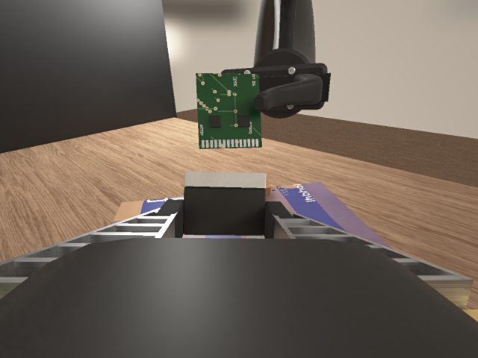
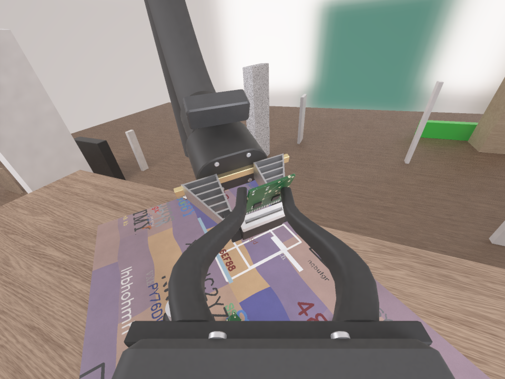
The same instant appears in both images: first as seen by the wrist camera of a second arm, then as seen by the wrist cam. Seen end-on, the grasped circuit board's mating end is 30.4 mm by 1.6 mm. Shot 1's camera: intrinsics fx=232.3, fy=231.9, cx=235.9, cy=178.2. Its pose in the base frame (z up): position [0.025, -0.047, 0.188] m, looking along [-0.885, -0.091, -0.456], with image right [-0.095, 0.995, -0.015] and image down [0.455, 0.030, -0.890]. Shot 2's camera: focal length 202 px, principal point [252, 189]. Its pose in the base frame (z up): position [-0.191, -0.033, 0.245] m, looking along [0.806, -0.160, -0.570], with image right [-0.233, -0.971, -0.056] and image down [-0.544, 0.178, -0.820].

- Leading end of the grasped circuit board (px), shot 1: [230, 148]
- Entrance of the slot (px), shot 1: [225, 172]
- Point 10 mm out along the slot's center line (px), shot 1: [226, 151]
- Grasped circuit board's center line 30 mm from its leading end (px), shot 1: [228, 86]
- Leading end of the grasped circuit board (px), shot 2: [262, 207]
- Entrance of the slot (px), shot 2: [264, 214]
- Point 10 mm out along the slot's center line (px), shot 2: [265, 209]
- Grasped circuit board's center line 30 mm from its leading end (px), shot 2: [270, 187]
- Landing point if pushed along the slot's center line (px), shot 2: [260, 213]
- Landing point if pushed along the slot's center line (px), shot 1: [230, 172]
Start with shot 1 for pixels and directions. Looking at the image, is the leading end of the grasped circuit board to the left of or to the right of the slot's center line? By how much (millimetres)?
Right, 2.3 mm
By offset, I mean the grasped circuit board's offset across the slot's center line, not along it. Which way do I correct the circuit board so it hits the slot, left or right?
left
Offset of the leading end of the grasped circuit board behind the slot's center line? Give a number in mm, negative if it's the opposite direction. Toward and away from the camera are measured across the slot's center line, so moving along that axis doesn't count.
-1.9
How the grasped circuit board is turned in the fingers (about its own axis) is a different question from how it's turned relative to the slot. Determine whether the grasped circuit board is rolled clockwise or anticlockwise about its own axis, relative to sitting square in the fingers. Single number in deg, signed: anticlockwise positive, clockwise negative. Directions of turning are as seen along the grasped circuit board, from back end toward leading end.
26
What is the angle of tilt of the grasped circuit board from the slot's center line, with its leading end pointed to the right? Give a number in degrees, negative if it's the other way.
4
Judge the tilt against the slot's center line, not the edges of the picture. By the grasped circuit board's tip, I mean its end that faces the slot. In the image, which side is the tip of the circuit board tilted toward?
Right
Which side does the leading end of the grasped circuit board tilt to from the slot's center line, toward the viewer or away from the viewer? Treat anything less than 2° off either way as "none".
Toward
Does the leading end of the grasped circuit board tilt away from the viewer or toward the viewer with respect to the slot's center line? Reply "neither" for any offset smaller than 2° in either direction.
Toward
